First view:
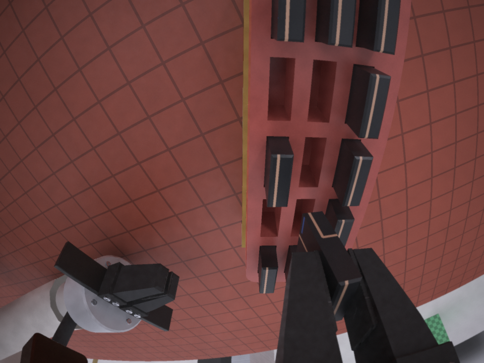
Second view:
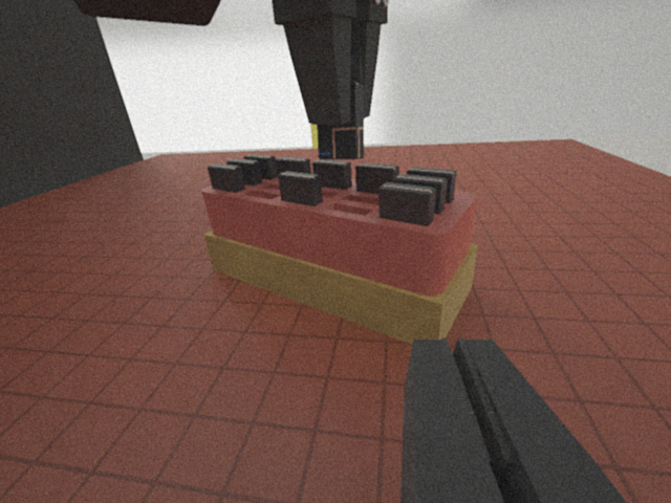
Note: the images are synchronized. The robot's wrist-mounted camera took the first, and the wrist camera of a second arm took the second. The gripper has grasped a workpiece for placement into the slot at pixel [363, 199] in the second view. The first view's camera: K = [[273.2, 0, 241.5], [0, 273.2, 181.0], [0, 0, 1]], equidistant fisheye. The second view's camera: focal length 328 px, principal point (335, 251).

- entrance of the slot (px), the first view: (302, 218)
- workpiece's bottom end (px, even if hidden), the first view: (307, 234)
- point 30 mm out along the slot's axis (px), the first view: (315, 271)
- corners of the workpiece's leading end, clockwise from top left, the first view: (303, 213), (319, 211), (310, 252), (296, 254)
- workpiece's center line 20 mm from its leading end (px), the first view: (327, 274)
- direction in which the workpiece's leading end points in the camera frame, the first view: [-0.15, -0.50, 0.85]
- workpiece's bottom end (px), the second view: (341, 159)
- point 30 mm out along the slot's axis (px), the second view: (362, 137)
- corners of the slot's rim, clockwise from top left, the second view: (340, 199), (349, 194), (387, 200), (380, 205)
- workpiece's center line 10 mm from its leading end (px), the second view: (340, 137)
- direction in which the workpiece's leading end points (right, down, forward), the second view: [0.04, 0.95, 0.32]
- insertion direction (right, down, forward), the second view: [0.07, 0.88, 0.46]
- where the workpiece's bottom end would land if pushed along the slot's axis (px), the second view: (343, 199)
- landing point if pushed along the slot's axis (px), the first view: (298, 200)
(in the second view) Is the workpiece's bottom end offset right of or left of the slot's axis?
left
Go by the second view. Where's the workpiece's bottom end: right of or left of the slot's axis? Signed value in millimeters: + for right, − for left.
-10
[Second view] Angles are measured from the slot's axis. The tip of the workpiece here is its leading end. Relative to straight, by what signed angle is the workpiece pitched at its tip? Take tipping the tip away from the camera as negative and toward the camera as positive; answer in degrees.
+9°
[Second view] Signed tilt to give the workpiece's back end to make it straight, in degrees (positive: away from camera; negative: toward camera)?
-9°
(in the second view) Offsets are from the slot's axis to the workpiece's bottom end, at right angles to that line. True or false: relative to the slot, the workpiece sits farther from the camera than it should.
True
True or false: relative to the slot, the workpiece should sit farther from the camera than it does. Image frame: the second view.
False
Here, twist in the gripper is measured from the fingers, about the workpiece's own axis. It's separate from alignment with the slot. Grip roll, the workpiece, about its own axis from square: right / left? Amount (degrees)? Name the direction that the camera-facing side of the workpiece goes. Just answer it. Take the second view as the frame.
0°
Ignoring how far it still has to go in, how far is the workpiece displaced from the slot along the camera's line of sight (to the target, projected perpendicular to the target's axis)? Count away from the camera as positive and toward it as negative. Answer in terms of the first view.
-11 mm
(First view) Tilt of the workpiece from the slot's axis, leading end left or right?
left
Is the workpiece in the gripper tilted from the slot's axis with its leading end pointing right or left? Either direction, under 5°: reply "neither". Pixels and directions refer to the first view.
left
